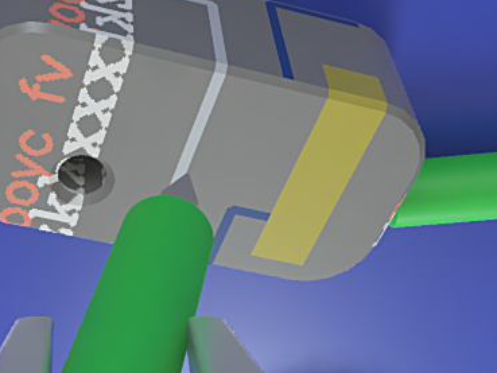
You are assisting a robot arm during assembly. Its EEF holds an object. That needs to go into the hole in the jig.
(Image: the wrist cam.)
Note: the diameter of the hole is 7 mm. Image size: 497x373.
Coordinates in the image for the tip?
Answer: (187, 175)
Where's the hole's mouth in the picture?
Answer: (81, 180)
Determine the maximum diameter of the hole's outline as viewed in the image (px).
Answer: 49
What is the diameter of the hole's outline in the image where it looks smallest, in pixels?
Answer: 39
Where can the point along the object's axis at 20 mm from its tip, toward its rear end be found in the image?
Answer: (160, 255)
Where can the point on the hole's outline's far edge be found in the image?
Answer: (83, 199)
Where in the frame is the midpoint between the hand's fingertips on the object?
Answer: (120, 331)
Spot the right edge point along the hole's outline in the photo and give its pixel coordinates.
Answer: (106, 179)
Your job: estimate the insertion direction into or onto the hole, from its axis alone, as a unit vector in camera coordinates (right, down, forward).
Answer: [0.01, -0.69, 0.73]
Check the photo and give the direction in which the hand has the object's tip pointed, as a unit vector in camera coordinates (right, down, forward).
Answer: [0.23, -0.54, 0.81]
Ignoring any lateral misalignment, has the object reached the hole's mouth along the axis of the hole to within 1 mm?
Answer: no
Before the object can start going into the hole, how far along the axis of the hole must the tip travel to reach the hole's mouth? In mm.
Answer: 11.0 mm
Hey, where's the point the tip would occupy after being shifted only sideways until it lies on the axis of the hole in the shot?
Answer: (80, 229)
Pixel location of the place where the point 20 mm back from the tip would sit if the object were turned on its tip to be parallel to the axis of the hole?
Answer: (198, 281)
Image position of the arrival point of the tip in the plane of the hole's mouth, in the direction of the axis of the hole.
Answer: (182, 127)
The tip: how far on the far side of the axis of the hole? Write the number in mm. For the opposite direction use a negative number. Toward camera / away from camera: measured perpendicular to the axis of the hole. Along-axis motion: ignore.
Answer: -8.3
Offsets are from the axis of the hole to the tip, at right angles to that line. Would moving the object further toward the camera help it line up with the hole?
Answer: No
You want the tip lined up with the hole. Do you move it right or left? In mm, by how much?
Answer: 14.2 mm left
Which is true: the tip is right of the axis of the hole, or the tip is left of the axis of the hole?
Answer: right
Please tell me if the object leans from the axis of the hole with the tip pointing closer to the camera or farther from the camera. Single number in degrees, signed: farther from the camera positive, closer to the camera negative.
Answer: 10.5
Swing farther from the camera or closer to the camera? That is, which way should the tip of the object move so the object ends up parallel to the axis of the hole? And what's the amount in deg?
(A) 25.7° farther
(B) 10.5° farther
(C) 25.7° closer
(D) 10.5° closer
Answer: D
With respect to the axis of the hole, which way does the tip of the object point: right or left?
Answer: right
